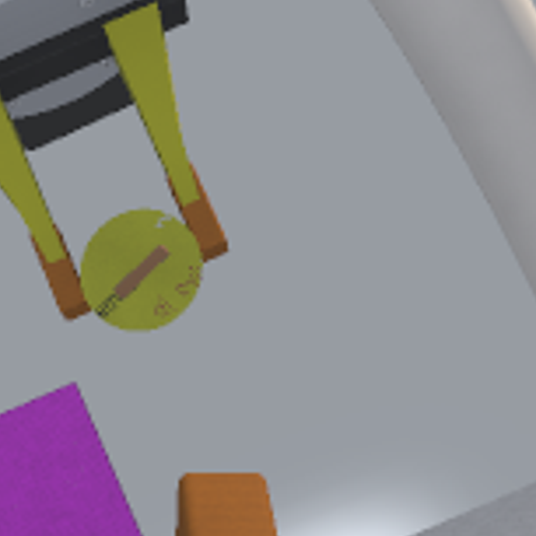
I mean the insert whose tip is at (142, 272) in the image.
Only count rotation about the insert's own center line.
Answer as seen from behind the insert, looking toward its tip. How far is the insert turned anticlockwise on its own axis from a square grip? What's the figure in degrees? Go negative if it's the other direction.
-20

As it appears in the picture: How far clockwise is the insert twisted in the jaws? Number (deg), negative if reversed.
-20

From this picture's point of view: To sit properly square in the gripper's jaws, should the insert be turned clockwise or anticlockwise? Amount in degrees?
Clockwise, 20 degrees

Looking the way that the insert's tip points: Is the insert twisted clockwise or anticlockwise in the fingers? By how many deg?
Clockwise, 20 degrees
